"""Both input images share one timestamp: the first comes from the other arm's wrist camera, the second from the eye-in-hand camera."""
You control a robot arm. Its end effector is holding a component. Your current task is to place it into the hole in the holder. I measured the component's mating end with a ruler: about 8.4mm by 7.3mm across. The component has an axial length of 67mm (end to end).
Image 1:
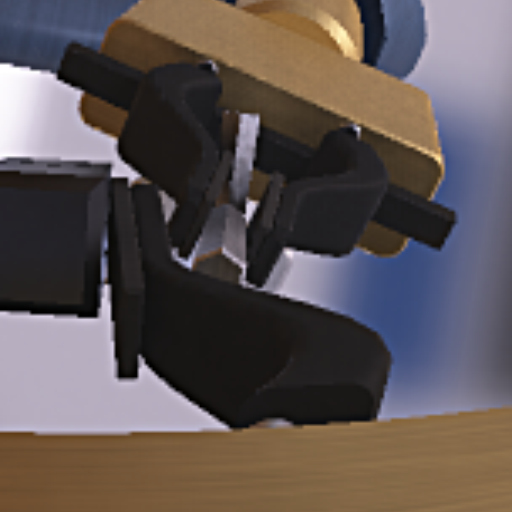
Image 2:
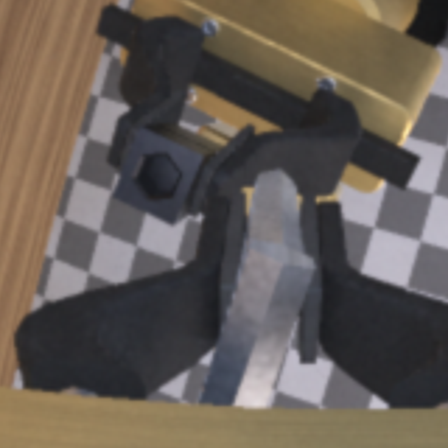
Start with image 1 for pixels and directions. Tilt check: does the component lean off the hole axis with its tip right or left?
left
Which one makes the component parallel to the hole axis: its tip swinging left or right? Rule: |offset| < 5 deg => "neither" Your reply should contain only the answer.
right
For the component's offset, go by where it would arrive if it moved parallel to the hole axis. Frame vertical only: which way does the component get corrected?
Toward the top
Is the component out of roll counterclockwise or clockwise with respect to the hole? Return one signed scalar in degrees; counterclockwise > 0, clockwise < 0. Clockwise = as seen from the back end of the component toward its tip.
5
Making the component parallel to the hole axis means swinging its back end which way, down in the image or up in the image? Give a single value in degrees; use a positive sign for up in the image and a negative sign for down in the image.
0
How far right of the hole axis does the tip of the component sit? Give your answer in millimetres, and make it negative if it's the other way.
22
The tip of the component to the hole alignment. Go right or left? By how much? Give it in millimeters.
left, 22 mm
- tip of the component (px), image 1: (217, 277)
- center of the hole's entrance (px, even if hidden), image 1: (57, 216)
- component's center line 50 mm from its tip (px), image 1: (224, 229)
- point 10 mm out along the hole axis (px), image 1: (62, 208)
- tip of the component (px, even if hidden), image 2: (274, 189)
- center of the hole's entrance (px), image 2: (156, 176)
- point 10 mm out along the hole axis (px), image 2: (143, 181)
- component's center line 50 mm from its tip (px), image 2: (271, 257)
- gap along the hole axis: 1 mm
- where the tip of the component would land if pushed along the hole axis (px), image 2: (274, 188)
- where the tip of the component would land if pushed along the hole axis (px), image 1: (218, 279)
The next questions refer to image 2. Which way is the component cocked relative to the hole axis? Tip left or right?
left
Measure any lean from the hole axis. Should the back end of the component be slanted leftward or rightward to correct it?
It should be slanted leftward.
